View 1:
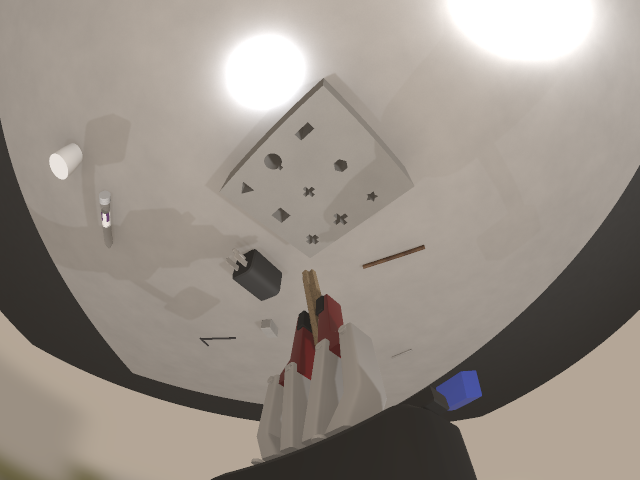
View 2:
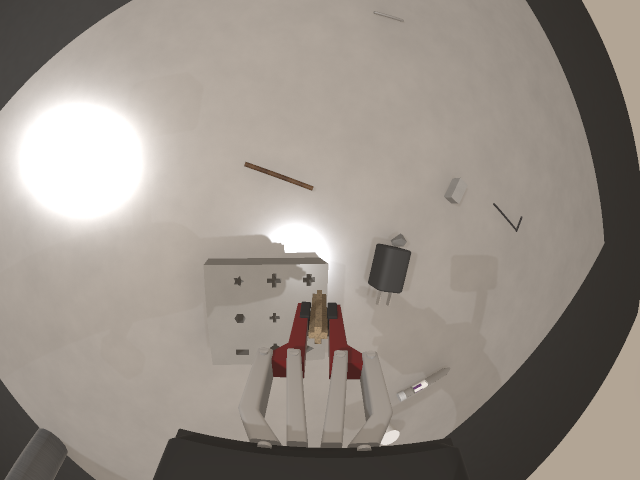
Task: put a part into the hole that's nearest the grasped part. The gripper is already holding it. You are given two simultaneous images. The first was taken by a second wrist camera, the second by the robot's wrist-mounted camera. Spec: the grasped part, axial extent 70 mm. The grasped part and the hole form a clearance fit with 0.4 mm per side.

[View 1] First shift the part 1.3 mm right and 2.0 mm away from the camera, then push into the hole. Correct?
Not yet. Tilt the part's back end 9.5 deg left and 11.3 deg away from the camera, pivoting on its leading end. Then make that move, and guide it straight in.
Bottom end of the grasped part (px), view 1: [308, 274]
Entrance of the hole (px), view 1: [312, 239]
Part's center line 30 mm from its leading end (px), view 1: [314, 301]
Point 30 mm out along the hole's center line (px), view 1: [311, 265]
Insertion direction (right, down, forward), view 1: [0.02, -0.67, 0.74]
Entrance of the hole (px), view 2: [309, 279]
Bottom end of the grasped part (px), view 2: [319, 296]
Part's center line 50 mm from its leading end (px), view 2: [318, 321]
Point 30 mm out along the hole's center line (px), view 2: [316, 289]
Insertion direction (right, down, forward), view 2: [-0.25, -0.12, 0.96]
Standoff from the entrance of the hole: 41.3 mm
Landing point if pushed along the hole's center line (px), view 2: [308, 282]
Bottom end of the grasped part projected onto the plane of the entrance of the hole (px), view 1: [311, 237]
